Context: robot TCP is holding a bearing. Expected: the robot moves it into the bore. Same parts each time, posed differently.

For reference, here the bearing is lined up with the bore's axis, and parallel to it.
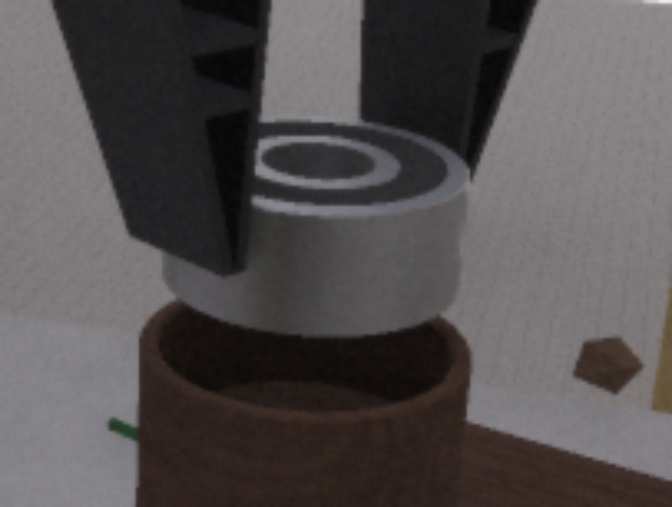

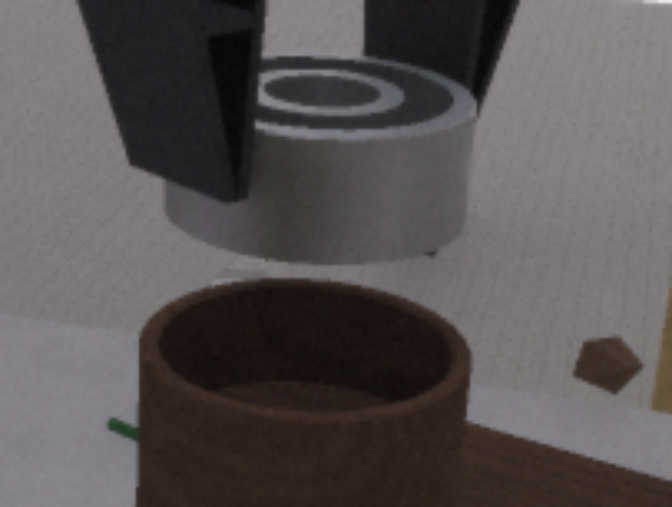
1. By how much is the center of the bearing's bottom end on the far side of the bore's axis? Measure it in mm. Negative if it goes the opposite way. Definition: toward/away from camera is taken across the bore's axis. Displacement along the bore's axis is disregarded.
0.1

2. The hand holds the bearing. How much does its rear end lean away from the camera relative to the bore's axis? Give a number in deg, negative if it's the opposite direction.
0

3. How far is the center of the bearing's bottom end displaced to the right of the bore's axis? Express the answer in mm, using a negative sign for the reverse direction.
0.0

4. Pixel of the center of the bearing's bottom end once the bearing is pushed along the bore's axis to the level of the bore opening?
x=306, y=341

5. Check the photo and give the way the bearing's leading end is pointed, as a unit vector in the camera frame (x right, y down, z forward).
[-0.06, 0.92, 0.39]

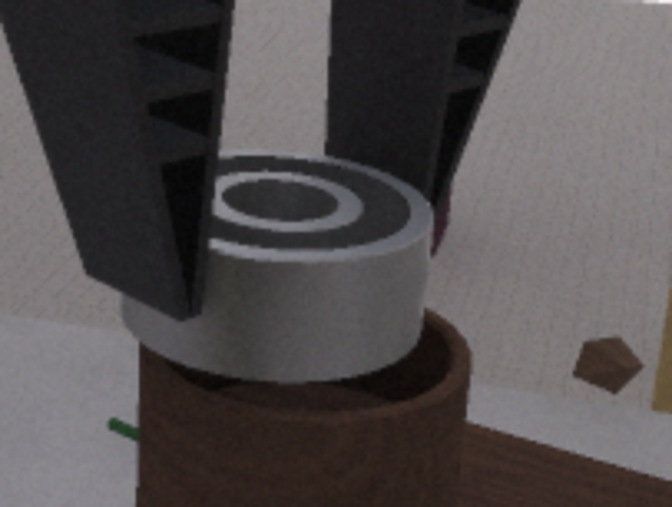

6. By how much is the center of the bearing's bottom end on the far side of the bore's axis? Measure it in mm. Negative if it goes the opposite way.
-4.6

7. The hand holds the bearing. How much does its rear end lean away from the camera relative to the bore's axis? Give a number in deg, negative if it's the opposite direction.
-1

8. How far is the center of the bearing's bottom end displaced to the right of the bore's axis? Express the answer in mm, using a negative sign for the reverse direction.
-4.9

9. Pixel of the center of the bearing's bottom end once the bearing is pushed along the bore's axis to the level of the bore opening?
x=269, y=354

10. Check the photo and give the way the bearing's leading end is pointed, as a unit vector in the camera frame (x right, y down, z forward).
[-0.09, 0.91, 0.40]

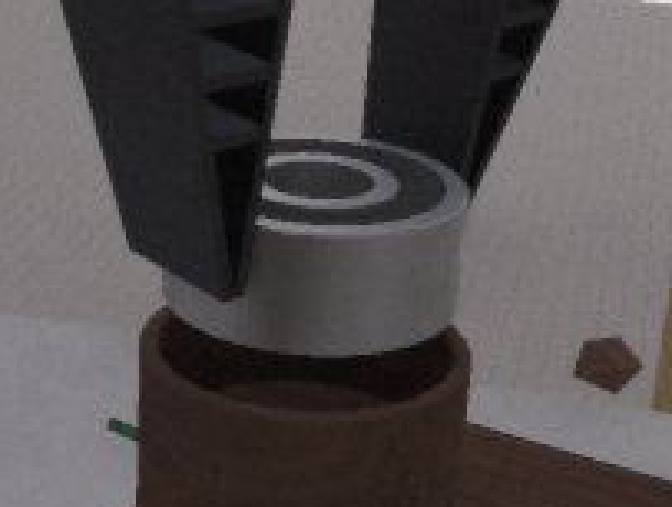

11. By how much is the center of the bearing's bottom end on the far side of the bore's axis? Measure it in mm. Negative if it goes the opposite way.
-0.1

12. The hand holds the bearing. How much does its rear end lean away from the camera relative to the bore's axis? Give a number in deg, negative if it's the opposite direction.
0

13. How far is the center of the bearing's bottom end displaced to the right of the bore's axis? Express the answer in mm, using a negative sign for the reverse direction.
0.0

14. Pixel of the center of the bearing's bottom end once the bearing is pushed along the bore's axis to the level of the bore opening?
x=306, y=342

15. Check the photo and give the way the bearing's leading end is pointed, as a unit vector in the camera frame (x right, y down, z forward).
[-0.07, 0.92, 0.40]

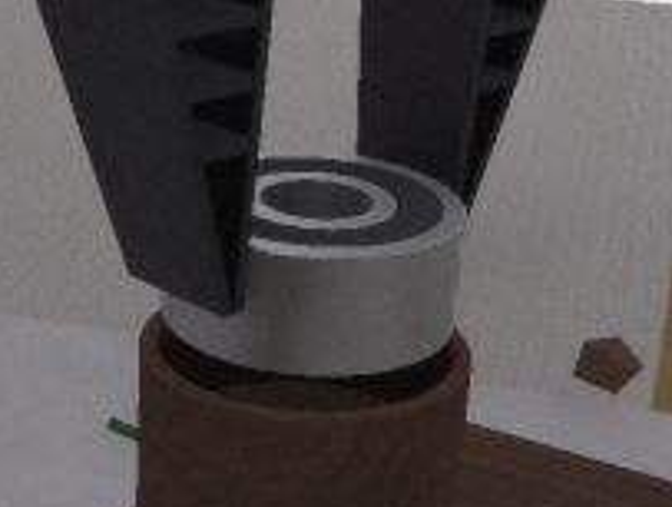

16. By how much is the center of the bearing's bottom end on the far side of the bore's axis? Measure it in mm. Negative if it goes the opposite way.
0.0

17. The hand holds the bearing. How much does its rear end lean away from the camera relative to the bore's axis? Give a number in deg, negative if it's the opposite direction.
0

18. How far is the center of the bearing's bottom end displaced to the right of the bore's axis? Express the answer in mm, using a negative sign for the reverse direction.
0.0

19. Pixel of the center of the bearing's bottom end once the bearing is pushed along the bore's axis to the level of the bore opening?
x=306, y=341

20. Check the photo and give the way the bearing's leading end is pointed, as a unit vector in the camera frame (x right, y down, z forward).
[-0.08, 0.91, 0.40]
